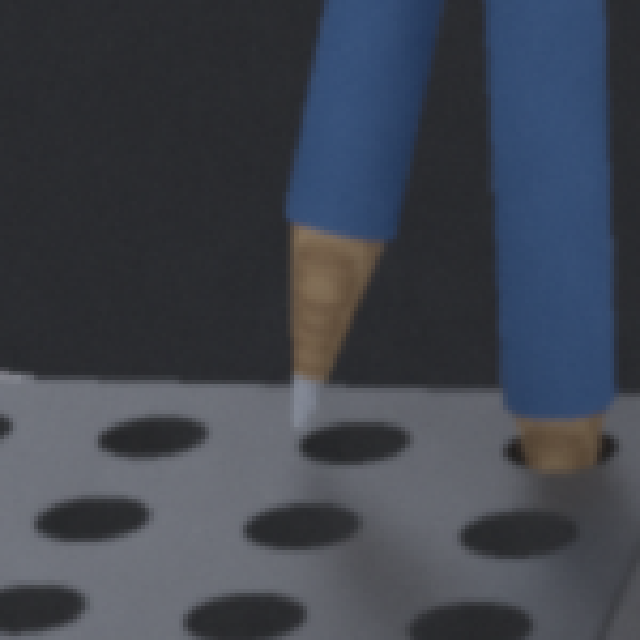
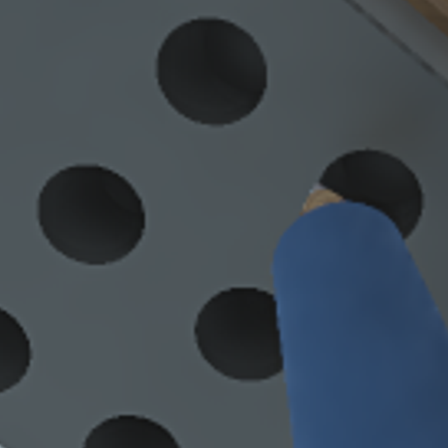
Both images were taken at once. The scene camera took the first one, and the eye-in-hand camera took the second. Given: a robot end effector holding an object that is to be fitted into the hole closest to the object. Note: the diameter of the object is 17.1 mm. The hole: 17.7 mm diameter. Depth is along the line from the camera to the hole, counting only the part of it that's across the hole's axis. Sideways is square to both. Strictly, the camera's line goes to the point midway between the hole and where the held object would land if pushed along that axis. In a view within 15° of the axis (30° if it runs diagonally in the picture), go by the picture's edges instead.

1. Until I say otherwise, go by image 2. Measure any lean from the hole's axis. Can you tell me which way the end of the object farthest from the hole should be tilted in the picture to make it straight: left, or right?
Left
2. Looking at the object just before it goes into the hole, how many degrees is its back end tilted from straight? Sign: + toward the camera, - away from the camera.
+9°
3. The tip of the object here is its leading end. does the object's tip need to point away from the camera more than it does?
no
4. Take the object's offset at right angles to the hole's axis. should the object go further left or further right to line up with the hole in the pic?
further right
